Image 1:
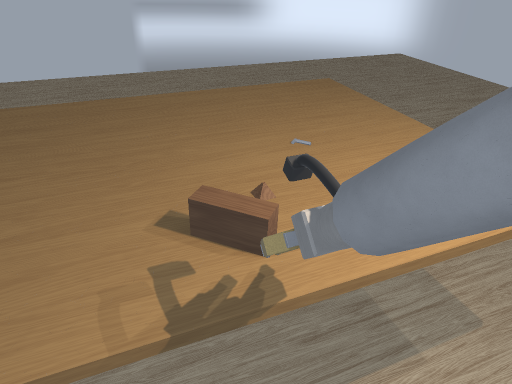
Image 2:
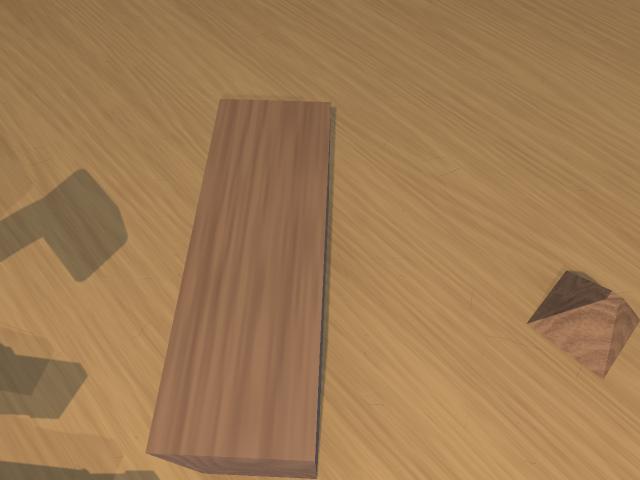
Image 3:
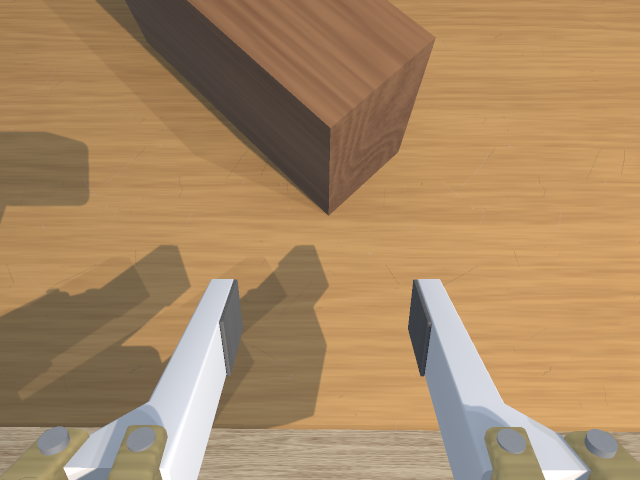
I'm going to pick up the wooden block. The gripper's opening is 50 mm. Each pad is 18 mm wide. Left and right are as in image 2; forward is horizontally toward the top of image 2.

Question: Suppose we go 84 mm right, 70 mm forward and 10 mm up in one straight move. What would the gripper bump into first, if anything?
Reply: The wooden block
